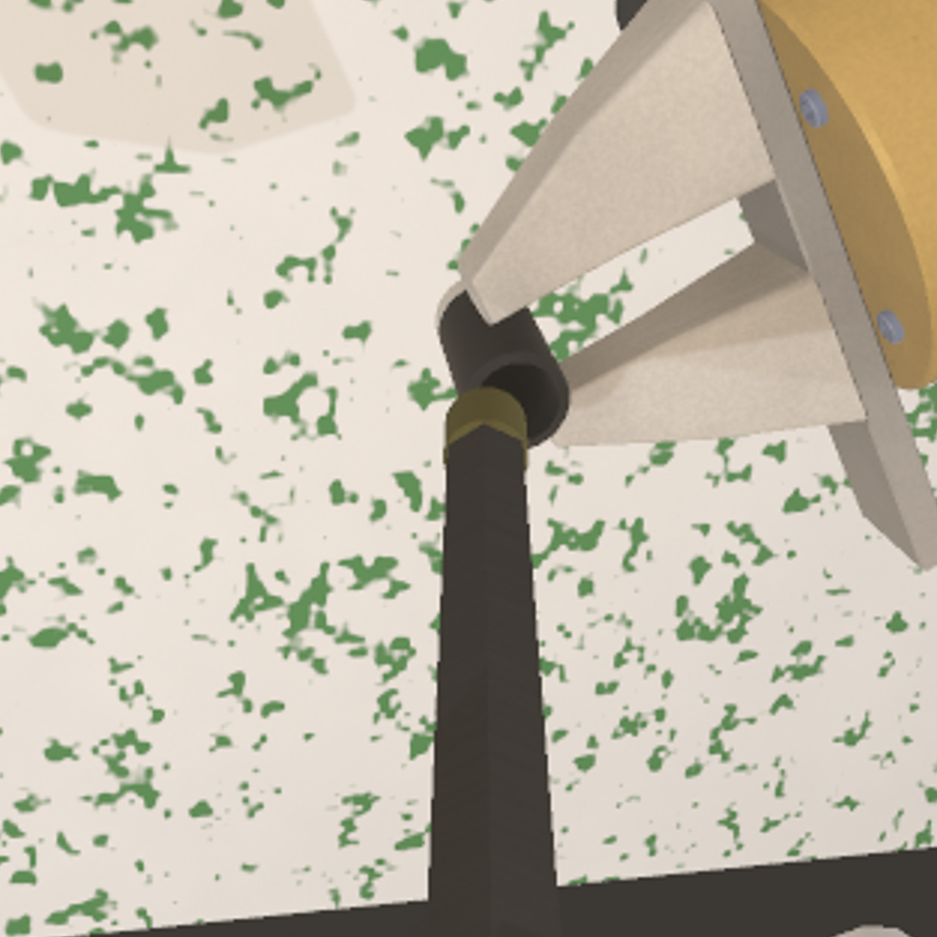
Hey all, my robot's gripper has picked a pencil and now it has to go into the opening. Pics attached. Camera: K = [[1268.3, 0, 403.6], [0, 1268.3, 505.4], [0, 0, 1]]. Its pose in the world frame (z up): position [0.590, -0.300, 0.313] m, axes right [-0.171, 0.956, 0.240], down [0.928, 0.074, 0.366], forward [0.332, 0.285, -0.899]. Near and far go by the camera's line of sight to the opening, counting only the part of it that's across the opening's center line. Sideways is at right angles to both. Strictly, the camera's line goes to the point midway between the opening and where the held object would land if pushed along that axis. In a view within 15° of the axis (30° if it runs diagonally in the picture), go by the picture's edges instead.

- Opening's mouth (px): (517, 403)
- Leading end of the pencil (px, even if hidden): (485, 421)
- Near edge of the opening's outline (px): (503, 366)
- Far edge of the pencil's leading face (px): (496, 449)
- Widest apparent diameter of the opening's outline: 87 px
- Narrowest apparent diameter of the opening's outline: 78 px
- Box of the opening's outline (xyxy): [474, 363, 559, 442]
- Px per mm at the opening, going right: 7.2
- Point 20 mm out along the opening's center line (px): (543, 467)
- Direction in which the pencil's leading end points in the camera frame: [0.05, -0.47, 0.88]
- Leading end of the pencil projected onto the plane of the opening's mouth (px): (474, 391)

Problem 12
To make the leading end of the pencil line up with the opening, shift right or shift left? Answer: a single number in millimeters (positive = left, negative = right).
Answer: -4.9

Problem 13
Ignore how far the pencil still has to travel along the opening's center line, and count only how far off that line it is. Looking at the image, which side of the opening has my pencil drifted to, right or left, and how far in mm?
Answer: Left, 4.9 mm

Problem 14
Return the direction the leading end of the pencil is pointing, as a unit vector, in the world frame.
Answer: [-0.15, 0.26, -0.95]

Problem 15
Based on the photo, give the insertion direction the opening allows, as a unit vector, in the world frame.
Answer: [-0.13, 0.13, -0.98]

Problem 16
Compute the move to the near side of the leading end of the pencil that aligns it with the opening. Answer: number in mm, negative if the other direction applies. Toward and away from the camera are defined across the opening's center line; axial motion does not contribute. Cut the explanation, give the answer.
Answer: -4.1

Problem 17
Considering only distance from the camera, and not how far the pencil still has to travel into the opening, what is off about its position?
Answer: It is too close to the camera

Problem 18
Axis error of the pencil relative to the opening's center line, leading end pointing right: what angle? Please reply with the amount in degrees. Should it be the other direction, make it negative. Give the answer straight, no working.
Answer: 7

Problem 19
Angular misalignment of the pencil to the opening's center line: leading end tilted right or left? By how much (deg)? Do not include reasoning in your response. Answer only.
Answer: Right, 7°

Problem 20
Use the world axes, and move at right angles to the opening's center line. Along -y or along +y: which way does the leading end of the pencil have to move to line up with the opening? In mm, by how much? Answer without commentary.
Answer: +y, 6.3 mm
